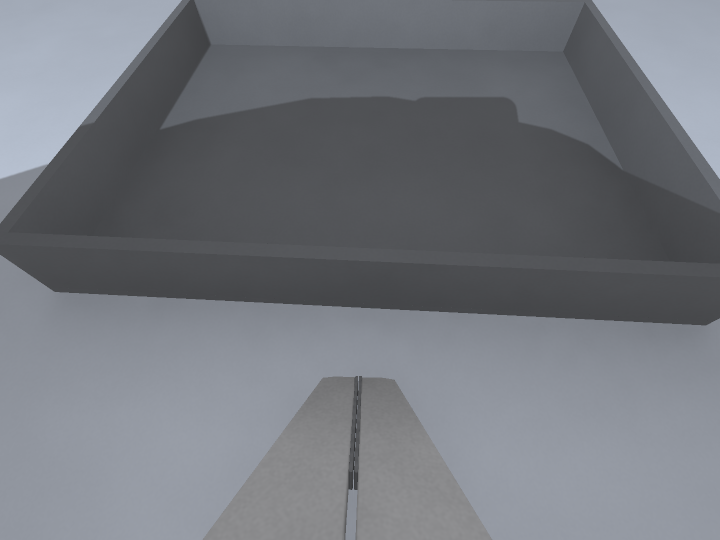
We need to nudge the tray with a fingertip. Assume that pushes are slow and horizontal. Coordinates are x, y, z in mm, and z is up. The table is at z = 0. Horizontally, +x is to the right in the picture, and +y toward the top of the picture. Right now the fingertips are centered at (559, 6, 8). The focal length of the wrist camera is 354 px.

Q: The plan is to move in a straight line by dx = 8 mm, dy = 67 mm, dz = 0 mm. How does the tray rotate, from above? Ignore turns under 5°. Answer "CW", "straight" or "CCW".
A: straight
